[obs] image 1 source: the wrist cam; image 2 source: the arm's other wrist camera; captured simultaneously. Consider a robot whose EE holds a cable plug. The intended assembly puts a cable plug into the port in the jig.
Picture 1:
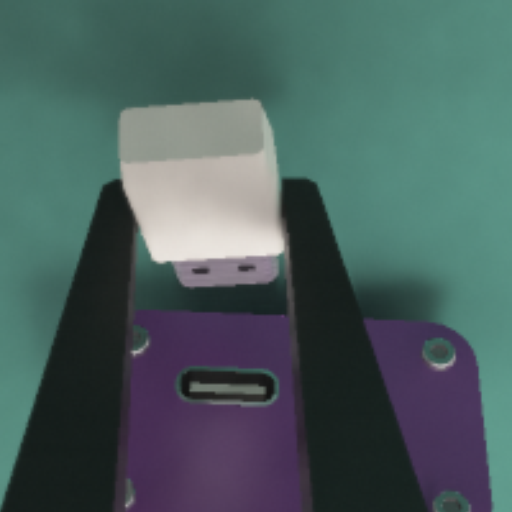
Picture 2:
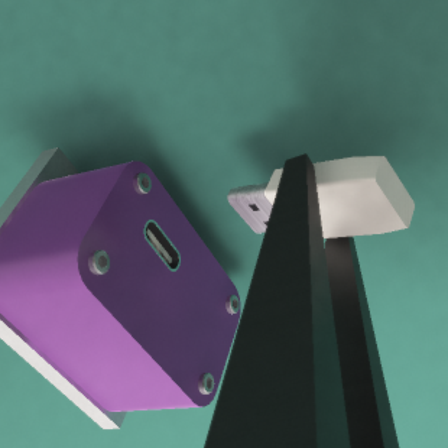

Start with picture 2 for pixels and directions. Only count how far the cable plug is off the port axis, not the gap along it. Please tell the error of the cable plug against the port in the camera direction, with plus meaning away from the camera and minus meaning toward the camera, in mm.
+4.4 mm

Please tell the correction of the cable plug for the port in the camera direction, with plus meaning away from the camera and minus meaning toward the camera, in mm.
-4.4 mm

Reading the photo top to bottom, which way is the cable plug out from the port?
Toward the top

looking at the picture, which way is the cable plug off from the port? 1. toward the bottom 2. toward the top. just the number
2

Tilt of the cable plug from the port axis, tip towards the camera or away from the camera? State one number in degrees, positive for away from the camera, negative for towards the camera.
12

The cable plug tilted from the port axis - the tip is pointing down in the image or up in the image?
up

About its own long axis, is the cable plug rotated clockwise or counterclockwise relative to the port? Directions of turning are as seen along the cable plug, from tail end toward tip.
counterclockwise

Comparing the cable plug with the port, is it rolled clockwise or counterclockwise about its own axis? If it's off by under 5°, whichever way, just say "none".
none
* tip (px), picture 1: (228, 270)
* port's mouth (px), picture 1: (227, 386)
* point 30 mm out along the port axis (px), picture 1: (230, 267)
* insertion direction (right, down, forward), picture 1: [0.00, 0.63, 0.78]
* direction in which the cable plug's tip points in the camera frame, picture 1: [0.11, 0.47, 0.87]
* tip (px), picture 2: (245, 210)
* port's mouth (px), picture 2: (162, 245)
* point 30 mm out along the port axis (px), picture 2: (282, 226)
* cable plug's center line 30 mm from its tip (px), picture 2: (363, 196)
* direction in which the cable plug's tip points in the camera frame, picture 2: [-0.82, 0.13, 0.56]
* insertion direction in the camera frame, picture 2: [-0.91, 0.18, 0.37]
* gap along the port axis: 19.4 mm
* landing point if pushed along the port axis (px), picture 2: (171, 224)
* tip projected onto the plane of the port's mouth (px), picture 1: (226, 345)

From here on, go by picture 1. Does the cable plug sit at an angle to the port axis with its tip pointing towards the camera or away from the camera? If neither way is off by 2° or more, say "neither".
away
